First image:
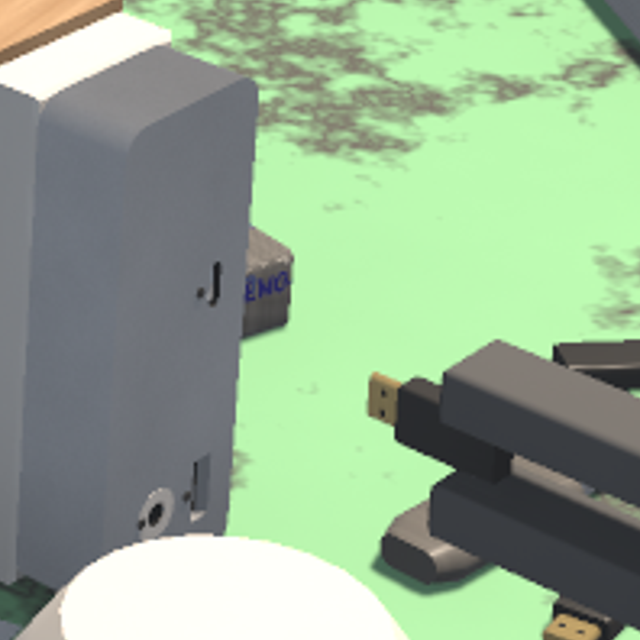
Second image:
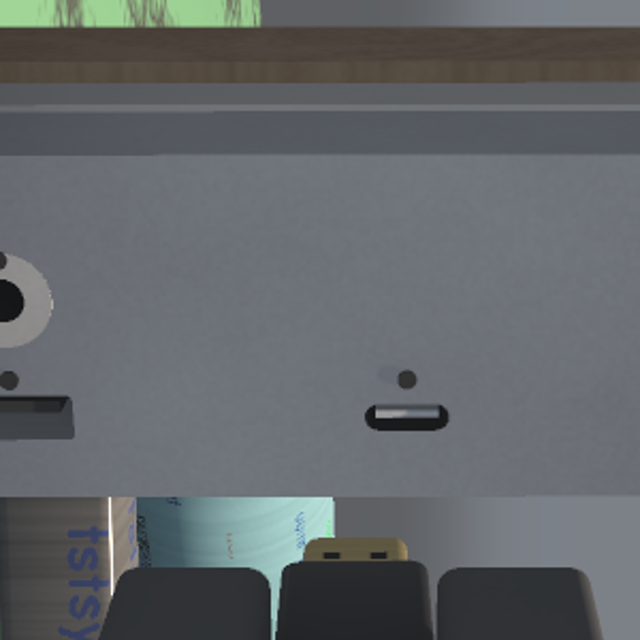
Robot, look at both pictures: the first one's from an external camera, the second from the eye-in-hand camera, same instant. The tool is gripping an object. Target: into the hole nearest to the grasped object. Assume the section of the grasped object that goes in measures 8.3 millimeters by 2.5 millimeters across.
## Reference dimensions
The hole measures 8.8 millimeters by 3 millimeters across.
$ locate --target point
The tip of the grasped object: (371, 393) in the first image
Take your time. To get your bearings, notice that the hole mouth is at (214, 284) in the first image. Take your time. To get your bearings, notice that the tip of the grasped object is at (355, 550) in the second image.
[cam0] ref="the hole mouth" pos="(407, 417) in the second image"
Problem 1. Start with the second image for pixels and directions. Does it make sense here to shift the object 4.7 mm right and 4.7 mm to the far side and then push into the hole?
Yes. It's already straight, so go ahead.
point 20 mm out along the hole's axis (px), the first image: (308, 324)
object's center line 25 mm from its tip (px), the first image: (495, 447)
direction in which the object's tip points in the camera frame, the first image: [-0.71, -0.26, 0.66]
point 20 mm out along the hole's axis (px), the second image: (409, 506)
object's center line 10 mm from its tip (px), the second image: (354, 612)
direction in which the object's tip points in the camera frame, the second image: [-0.02, -0.35, 0.94]
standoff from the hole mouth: 37.0 mm
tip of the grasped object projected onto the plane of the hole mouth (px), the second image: (361, 375)
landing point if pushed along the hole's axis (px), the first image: (196, 317)
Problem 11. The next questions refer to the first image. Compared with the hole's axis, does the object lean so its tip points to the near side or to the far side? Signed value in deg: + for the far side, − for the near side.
2
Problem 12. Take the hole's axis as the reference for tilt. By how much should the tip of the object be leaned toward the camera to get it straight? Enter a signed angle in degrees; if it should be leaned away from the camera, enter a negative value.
2°
